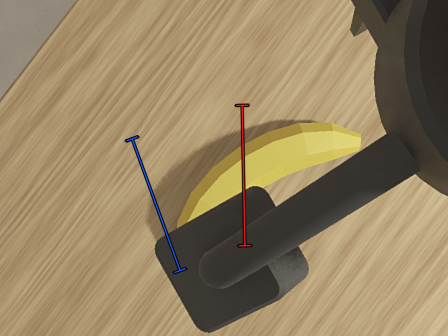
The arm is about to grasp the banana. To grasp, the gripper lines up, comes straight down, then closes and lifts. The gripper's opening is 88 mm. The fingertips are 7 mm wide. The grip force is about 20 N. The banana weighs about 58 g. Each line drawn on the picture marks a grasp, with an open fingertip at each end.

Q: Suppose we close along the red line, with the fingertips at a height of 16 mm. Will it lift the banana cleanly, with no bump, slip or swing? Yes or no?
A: No
